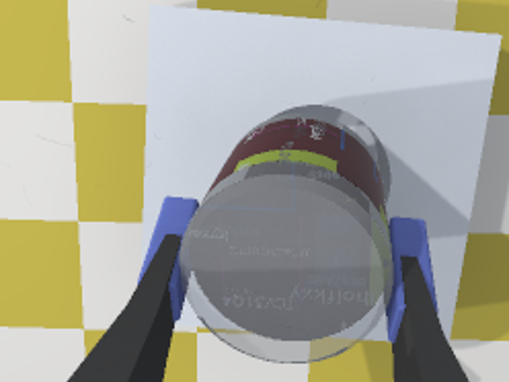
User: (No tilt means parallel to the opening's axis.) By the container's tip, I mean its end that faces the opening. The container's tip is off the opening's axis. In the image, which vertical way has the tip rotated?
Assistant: Up
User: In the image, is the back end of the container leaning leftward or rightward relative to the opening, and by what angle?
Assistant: Leftward, 7.3°
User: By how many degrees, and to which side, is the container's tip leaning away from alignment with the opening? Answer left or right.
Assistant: 7.3 degrees, right
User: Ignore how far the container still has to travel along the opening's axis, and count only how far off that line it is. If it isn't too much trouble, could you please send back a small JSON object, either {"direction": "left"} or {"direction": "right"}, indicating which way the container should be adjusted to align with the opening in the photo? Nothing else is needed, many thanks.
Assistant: {"direction": "right"}
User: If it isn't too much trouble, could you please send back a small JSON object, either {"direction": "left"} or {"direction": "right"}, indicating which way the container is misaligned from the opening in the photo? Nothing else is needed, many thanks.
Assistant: {"direction": "left"}
